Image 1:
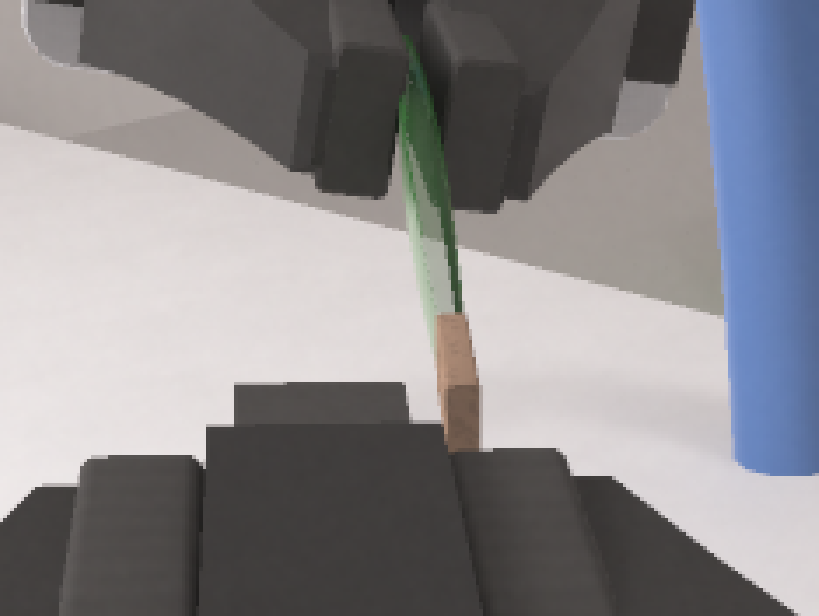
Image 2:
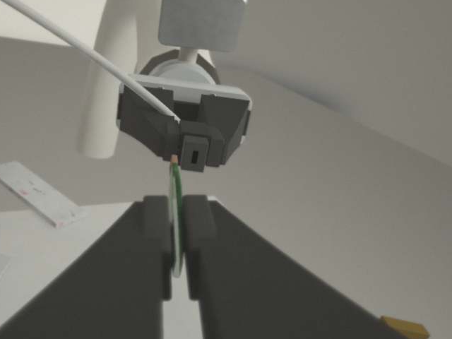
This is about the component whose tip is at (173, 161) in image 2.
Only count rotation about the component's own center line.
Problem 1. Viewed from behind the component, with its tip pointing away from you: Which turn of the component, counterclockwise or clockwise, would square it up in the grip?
counterclockwise
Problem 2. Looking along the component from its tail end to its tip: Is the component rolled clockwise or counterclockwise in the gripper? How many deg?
clockwise, 12.0°
